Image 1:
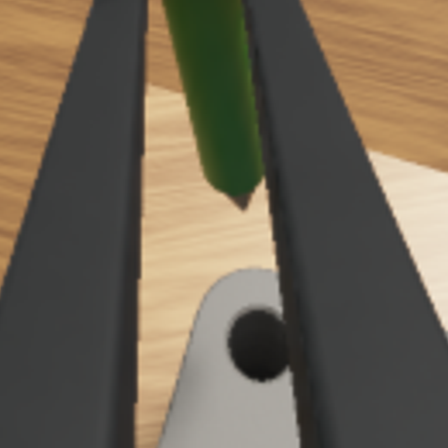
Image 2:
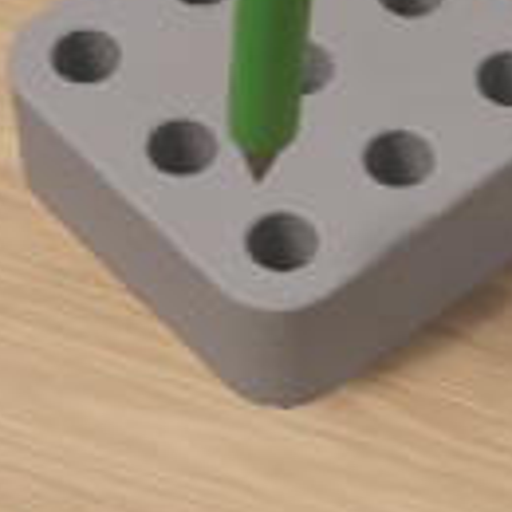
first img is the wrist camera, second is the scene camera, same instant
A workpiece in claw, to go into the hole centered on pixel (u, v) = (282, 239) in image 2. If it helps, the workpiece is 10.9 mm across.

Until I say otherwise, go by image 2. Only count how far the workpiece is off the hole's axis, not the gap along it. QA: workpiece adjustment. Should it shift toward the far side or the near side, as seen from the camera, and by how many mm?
Far side, 10 mm

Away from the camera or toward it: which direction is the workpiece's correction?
Away from the camera.

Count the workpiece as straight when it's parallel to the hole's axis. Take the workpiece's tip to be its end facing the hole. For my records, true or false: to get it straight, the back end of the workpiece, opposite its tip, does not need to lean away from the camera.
False

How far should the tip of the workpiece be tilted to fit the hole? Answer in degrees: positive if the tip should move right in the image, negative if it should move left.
+4.2°

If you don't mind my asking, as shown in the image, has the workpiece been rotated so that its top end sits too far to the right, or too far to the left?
Its top end sits 4.2° too far to the right.

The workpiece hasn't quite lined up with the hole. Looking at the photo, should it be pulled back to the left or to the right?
It should be pulled back to the right.
